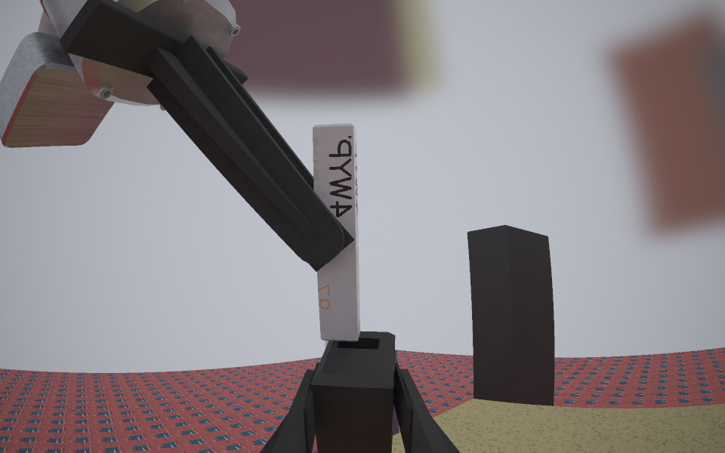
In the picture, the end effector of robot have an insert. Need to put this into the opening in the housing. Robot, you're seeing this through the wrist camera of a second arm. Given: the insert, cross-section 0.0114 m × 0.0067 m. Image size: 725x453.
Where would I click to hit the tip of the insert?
x=341, y=337
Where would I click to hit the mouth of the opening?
x=358, y=342
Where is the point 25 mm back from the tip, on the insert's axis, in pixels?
x=338, y=260
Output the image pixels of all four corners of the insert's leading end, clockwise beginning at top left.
x=327, y=333, x=357, y=334, x=355, y=341, x=323, y=340
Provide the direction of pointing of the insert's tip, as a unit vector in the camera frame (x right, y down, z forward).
[0.02, 0.99, 0.15]
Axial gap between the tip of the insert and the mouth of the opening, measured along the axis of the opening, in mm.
0 mm
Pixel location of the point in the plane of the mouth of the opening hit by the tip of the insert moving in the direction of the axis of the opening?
x=341, y=337
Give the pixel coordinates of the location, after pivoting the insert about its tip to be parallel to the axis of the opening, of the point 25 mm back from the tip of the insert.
x=338, y=260
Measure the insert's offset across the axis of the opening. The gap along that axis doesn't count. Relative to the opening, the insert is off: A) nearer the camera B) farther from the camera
B
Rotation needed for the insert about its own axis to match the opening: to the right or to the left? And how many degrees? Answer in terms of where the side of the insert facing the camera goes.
0 degrees
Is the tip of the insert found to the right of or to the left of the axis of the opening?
left
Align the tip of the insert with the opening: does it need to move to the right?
yes
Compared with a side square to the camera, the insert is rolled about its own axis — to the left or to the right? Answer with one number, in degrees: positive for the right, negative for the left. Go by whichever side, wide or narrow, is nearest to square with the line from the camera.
-10
